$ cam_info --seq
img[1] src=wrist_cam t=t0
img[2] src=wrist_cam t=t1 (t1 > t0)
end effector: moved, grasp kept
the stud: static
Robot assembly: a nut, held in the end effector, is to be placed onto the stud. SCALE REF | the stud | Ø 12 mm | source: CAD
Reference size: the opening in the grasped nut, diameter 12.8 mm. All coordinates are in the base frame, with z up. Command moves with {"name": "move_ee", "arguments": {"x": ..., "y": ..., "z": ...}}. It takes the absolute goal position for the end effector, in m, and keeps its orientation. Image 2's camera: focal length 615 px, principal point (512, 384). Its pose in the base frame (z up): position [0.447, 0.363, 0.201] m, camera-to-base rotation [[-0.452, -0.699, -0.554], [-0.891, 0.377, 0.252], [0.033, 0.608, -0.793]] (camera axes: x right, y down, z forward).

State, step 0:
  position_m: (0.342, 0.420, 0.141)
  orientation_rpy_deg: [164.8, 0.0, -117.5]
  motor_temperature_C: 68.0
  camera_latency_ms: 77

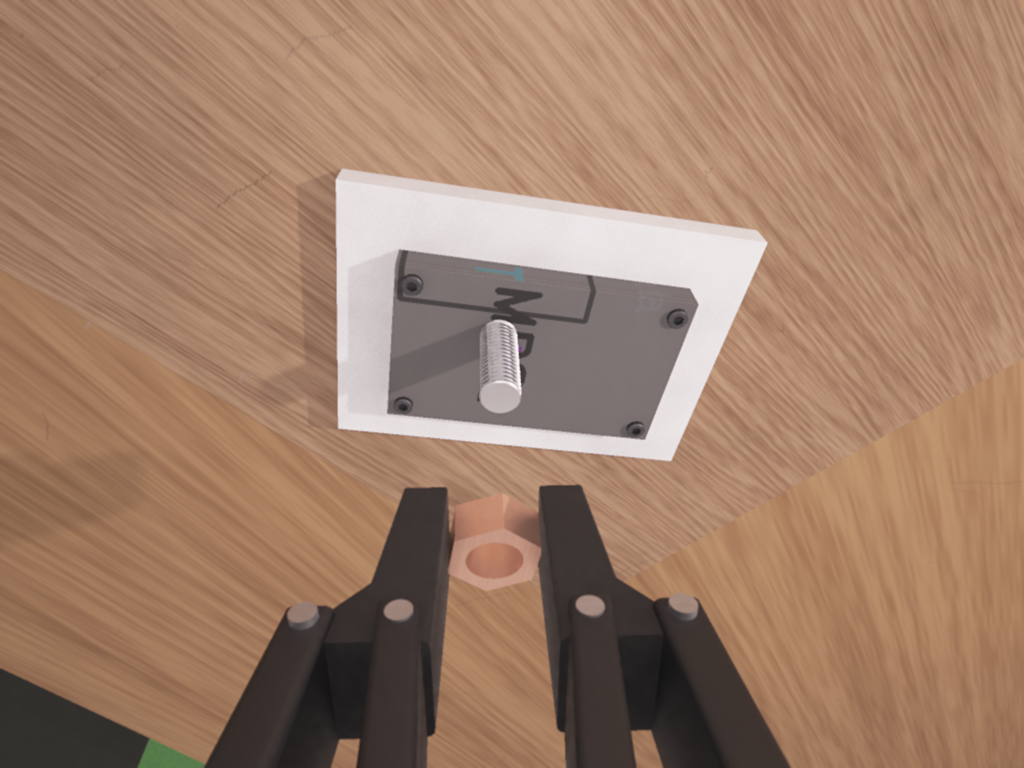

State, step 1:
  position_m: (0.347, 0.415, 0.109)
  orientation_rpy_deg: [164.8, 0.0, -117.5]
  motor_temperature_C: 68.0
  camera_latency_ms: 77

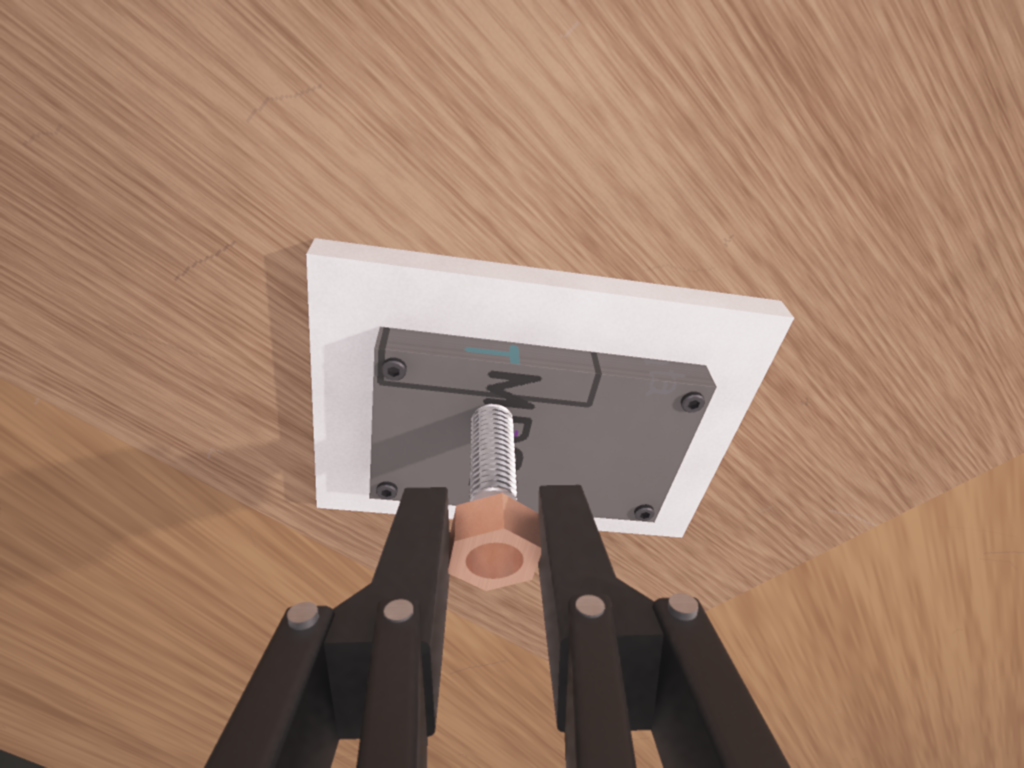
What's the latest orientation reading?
[164.8, 0.0, -117.5]

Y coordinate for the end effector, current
0.415
